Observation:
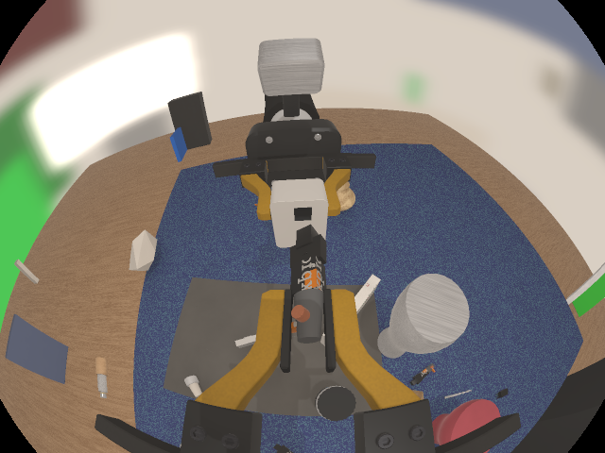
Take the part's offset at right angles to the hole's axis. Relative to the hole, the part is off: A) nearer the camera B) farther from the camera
B
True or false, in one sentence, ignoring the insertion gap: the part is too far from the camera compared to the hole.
True, it is too far from the camera.
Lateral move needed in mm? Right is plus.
-1.5 mm
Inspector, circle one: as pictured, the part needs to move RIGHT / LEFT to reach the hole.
Left
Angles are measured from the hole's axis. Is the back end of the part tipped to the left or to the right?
left
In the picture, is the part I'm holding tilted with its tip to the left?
No
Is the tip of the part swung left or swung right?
It's swung right.
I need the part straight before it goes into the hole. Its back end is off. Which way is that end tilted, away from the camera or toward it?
Toward the camera.
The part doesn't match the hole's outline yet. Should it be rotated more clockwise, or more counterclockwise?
It should be rotated more clockwise.
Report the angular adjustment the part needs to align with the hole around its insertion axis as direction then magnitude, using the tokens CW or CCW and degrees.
CW 31
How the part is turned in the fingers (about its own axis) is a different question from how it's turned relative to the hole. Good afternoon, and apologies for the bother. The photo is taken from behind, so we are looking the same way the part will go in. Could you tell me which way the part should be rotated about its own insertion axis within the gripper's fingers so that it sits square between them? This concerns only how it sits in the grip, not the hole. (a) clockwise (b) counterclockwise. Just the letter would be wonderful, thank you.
a
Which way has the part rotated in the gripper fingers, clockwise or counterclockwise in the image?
Counterclockwise
